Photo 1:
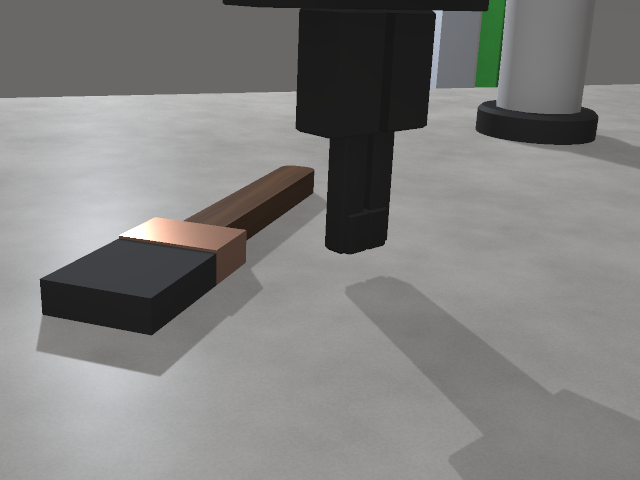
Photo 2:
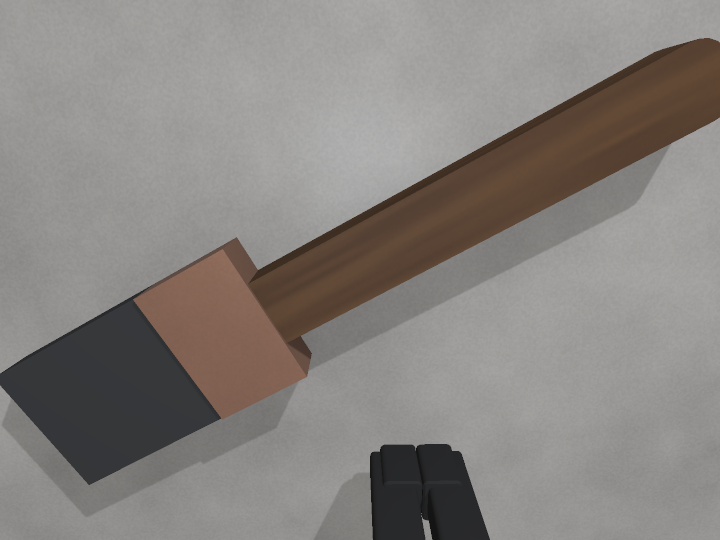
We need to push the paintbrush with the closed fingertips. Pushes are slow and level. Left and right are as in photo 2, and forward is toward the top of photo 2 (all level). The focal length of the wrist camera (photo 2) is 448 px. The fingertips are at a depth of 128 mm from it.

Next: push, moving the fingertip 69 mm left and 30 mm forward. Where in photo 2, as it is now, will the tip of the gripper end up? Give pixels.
(159, 366)

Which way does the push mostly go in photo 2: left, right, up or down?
left

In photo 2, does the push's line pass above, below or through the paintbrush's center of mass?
Below it

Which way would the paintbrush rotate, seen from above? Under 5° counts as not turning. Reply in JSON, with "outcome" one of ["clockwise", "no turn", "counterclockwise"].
{"outcome": "clockwise"}
